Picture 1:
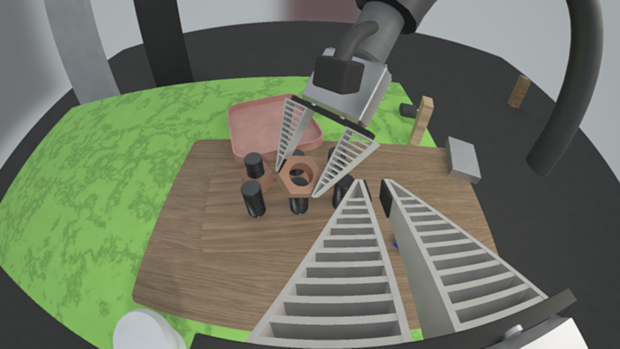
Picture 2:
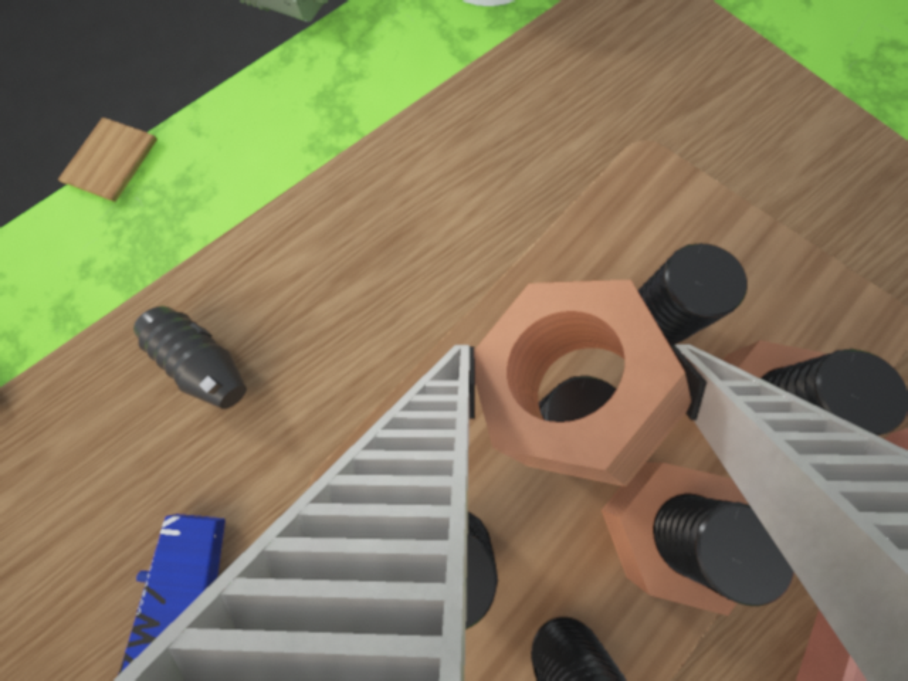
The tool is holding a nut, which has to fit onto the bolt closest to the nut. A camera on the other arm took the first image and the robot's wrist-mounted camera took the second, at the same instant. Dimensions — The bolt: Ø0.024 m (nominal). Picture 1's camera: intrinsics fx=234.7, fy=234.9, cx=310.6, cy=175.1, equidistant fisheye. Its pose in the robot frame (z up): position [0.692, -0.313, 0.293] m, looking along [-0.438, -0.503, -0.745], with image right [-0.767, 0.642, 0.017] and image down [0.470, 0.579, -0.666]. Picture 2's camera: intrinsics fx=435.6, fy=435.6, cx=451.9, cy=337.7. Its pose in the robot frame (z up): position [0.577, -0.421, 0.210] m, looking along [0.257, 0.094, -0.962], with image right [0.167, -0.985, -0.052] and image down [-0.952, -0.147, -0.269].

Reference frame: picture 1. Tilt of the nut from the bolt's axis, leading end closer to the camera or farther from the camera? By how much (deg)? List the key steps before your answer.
Leading end at (297, 179)
20 mm back along its center line: (301, 174)
If it were straight, that would be at (297, 166)
The difference has a component of 6.5 px closer to the camera
At about 0.74 px/mm, that's 6.5 / 0.74 = 8.8 mm
Its tail end leans asin(8.8 / 20) = 26° that way, so its leading end points farther from the camera
So: Farther, 26°
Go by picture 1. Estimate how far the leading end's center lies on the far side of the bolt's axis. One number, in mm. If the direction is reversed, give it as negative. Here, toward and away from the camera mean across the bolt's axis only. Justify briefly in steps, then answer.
Picture 1: leading end at (297, 179), bolt at (298, 184)
Picture 2: leading end at (586, 394), bolt at (588, 417)
Let g be the gap along the axis, d the offset away from picture 1's camera, and s the offset to the right in picture 1
s ≈ -0.4 mm
In picture 1 it looks 4.8 mm out along the axis: 0.64 g + 0.77 d = 4.8
In picture 2 it looks -5.2 mm across the axis (down is positive): 0.91 d + 0.42 s = -5.2
Solving: g = 14.2 mm, d = -5.5 mm
So: -5.5
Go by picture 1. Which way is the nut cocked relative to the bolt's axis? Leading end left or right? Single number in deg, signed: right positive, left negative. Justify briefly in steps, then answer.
Leading end at (297, 179)
20 mm back along its center line: (301, 174)
If it were straight, that would be at (297, 166)
The difference has a component of 3.8 px right
At about 1.01 px/mm, that's 3.8 / 1.01 = 3.8 mm
Its tail end leans asin(3.8 / 20) = 11° that way, so its leading end points left
So: -11
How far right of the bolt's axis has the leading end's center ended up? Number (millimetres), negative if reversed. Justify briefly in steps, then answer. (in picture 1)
Leading end at (297, 179), bolt at (298, 184)
Gap along the axis ≈ 14.0 mm
Pushed straight on, it lands at (297, 187)
Its miss has a component of 0.4 px left
Scale that way ≈ 0.9 px/mm
Offset = 0.4 / 0.9 = 0.4 mm
So: -0.4
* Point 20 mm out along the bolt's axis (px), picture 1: (297, 171)
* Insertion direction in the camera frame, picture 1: [-0.02, 0.67, 0.75]
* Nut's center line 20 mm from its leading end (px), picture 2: (562, 364)
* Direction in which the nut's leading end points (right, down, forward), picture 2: [0.49, 0.41, 0.77]
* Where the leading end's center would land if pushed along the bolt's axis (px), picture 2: (574, 402)
